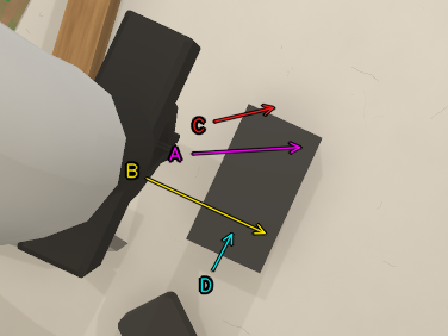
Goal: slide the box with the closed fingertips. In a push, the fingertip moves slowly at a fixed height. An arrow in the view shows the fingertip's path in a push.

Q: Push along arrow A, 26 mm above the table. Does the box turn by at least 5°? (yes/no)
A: yes
